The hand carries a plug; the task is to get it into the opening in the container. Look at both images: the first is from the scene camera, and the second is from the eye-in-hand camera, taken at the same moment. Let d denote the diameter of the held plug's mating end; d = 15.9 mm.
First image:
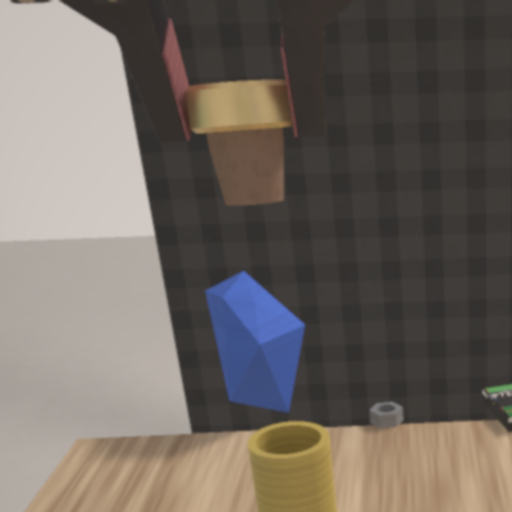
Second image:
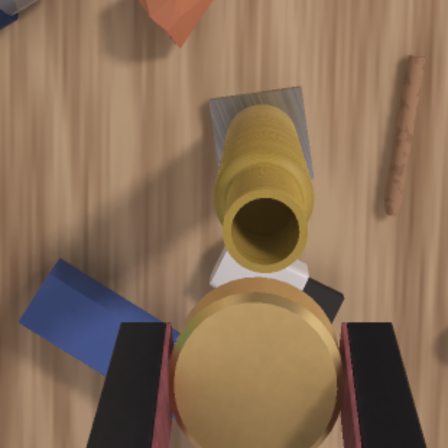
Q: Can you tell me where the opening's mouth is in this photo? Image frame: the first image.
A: [288, 439]
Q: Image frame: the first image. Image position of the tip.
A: [254, 202]
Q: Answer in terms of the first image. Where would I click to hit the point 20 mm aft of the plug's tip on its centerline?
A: [240, 105]
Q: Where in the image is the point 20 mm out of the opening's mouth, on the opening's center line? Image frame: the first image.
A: [279, 364]
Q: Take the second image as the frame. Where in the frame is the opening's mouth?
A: [265, 231]
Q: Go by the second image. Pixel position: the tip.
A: [260, 320]
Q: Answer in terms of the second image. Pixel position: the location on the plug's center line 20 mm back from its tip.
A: [256, 371]
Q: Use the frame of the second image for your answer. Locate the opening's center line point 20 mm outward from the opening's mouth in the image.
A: [266, 262]
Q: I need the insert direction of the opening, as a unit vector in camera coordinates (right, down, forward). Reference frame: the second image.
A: [0.00, -0.07, 1.00]
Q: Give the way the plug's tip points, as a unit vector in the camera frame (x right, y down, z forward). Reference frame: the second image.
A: [0.03, 0.04, 1.00]
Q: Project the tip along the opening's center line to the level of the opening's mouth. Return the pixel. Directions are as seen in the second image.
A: [259, 214]
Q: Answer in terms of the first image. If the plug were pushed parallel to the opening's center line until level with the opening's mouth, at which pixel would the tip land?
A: [284, 432]
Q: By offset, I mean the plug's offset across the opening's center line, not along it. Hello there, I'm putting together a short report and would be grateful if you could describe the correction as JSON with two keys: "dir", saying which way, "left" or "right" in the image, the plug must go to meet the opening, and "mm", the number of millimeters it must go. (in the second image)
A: {"dir": "right", "mm": 1.3}
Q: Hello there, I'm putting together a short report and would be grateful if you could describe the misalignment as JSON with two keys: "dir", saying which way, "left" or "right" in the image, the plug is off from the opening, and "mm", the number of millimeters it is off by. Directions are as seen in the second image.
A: {"dir": "left", "mm": 1.3}
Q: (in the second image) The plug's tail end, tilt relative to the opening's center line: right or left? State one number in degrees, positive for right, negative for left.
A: -2
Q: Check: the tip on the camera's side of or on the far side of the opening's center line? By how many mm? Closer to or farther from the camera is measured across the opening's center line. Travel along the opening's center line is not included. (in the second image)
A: Camera's side, 4.2 mm
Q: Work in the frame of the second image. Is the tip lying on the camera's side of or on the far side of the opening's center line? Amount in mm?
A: Camera's side, 4.2 mm
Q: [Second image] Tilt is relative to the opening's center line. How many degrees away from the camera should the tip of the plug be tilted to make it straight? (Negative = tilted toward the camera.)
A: -6°
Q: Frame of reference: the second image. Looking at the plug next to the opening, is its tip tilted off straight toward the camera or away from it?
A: Its tip is tilted off away from the camera.
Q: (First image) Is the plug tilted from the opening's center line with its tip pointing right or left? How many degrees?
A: Right, 1 degree
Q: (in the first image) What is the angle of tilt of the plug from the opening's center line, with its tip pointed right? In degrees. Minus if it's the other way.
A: 1
